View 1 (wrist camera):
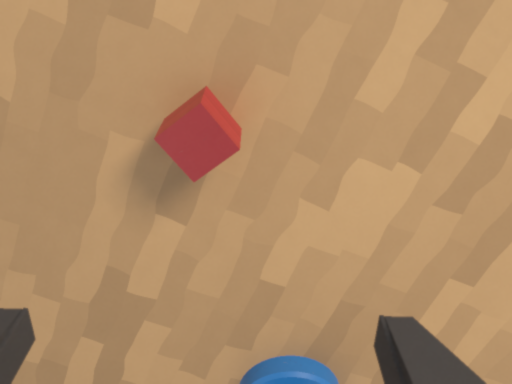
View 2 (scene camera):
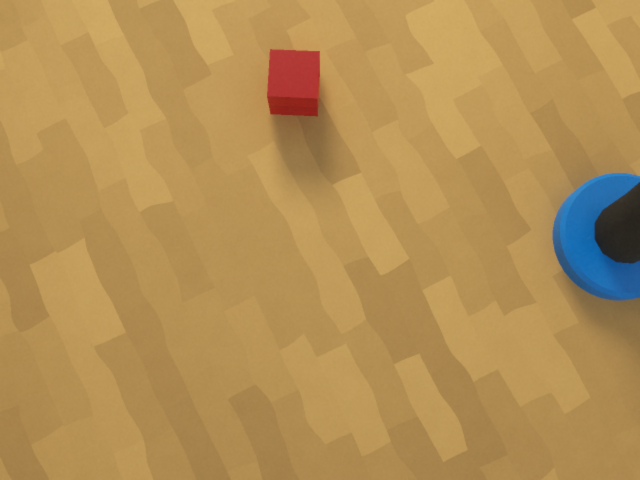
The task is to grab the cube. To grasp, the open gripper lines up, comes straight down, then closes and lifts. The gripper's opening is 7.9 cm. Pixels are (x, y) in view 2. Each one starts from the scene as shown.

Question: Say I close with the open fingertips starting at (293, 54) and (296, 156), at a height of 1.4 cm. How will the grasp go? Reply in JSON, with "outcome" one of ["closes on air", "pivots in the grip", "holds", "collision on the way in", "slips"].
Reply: {"outcome": "holds"}

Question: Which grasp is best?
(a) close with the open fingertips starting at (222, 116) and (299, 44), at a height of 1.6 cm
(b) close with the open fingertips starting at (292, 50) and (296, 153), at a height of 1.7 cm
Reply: (b)

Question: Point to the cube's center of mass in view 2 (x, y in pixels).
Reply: (294, 83)

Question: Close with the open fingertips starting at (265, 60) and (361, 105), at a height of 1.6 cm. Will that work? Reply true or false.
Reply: true

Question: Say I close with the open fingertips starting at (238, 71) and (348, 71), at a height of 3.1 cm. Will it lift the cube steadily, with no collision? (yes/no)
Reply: yes

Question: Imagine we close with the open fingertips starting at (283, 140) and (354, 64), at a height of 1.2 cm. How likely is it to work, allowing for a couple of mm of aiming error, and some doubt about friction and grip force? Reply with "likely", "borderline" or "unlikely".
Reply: unlikely
